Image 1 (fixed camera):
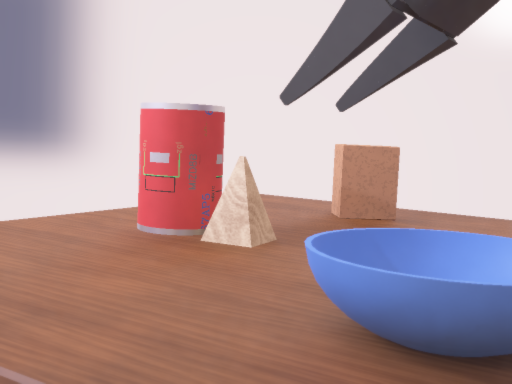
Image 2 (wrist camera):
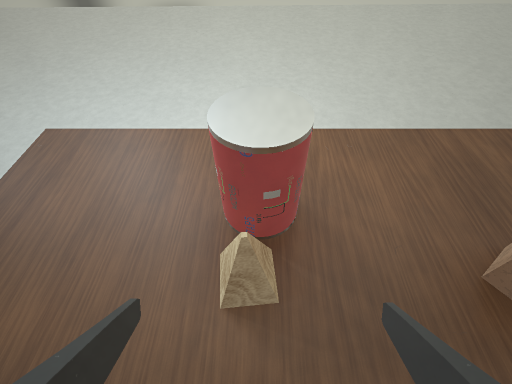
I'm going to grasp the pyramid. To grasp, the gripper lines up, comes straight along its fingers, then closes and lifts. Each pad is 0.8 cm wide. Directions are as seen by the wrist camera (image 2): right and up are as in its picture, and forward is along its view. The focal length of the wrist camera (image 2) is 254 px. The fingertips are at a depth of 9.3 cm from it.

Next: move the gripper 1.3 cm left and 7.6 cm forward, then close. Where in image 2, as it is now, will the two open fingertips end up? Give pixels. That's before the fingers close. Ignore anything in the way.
(173, 256) and (306, 258)

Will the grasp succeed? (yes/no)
no
